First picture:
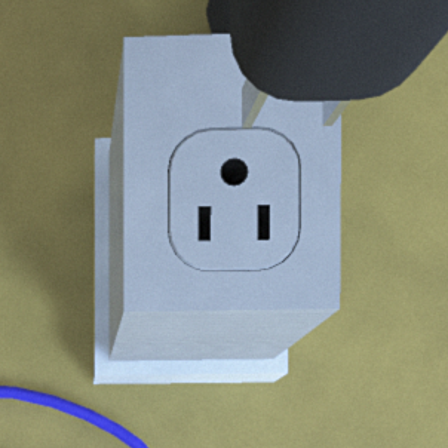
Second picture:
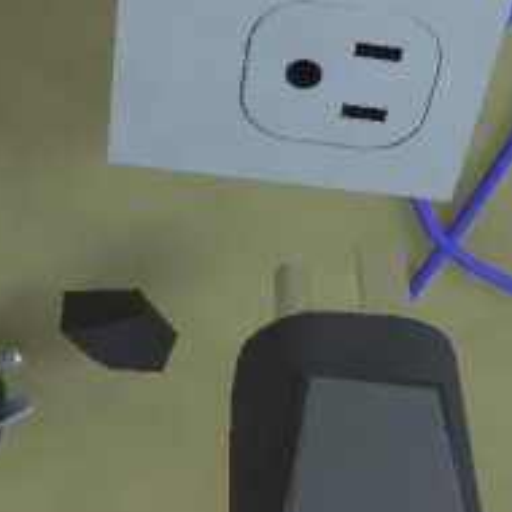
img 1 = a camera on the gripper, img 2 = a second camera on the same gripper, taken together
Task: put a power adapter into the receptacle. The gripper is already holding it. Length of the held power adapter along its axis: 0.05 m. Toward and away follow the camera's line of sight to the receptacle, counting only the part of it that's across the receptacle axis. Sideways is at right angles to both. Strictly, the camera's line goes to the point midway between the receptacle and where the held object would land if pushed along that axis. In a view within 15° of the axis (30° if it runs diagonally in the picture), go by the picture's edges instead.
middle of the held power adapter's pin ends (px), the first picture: (286, 74)
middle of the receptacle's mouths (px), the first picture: (234, 199)
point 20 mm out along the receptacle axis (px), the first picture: (259, 151)
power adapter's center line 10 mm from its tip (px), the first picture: (308, 35)
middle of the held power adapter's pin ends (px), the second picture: (334, 275)
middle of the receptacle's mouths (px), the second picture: (339, 79)
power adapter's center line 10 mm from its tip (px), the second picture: (338, 331)
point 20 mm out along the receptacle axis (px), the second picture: (341, 161)
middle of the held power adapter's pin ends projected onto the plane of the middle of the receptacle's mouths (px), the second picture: (331, 86)
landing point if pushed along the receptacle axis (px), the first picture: (226, 194)
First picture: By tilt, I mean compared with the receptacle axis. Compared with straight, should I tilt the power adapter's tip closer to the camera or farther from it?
Closer to the camera.
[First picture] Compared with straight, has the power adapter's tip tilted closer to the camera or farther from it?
Farther from the camera.
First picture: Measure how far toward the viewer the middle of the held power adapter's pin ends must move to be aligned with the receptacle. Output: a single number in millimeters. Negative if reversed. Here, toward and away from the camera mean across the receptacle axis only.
0.2
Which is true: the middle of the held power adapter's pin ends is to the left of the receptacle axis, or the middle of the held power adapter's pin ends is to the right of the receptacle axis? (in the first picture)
left
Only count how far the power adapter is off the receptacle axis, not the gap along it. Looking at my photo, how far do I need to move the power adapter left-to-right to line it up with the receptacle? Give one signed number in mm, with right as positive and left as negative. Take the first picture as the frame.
+2.0 mm
